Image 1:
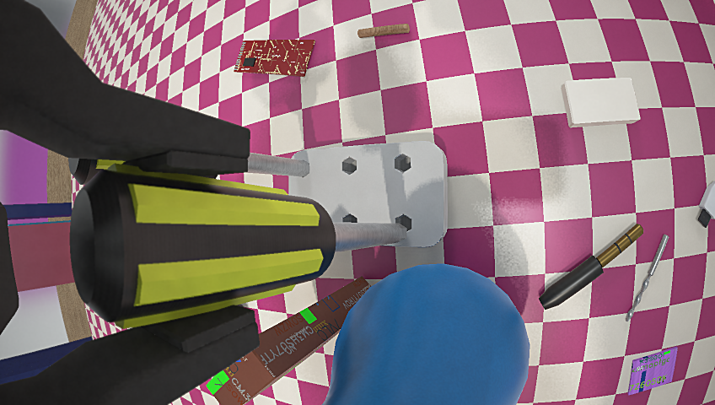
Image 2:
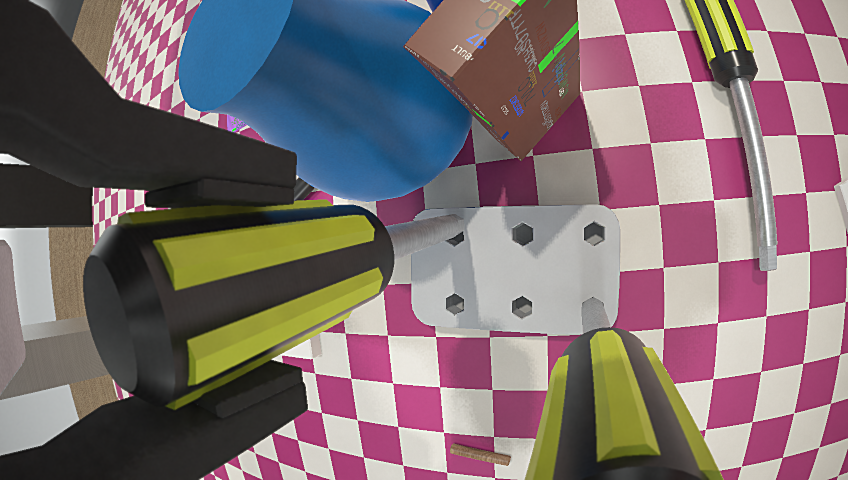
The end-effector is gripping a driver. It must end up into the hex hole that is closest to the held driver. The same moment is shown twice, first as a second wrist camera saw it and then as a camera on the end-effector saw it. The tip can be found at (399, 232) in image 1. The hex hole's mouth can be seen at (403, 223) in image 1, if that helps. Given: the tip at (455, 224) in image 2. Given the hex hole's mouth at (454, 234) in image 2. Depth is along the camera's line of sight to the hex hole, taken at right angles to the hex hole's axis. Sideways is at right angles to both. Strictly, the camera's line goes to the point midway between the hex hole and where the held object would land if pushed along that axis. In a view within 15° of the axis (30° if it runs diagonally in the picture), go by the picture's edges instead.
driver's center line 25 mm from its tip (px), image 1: (380, 234)
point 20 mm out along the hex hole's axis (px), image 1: (390, 228)
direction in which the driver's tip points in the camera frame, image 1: [0.43, 0.06, 0.90]
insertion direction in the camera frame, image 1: [0.41, -0.03, 0.91]
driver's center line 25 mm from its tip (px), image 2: (435, 230)
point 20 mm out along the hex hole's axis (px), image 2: (437, 235)
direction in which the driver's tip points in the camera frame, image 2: [0.36, -0.12, 0.93]
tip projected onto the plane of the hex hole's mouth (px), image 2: (456, 224)
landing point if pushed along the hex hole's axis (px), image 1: (400, 232)
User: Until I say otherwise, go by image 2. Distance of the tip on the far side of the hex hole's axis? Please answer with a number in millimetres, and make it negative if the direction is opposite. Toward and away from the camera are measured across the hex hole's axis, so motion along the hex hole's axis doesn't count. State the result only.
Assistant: -1.3
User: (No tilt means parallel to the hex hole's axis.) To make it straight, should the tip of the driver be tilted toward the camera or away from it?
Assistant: The tip should be tilted 2° toward the camera.
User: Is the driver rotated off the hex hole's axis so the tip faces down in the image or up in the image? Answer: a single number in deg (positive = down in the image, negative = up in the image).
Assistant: -5
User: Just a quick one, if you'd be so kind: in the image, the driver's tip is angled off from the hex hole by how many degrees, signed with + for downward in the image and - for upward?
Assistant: -5°
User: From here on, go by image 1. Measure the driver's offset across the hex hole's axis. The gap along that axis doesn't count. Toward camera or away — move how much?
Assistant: 2.7 mm toward the camera.
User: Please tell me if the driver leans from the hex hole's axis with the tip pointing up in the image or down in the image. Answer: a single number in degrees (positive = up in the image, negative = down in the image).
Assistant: -5
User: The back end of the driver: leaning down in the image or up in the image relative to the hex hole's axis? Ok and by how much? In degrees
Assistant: 5° up
